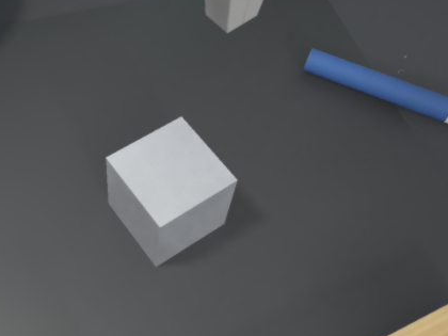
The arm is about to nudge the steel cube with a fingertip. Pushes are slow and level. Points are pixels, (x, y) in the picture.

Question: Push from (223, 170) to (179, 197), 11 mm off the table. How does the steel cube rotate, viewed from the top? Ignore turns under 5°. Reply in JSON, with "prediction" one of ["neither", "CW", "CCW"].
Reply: {"prediction": "neither"}
